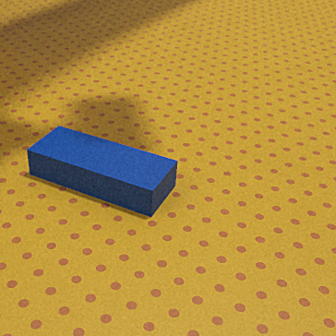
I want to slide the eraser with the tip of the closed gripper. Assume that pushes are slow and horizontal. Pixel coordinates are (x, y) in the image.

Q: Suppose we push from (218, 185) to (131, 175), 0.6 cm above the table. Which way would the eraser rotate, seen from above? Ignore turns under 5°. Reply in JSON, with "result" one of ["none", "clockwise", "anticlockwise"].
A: {"result": "none"}
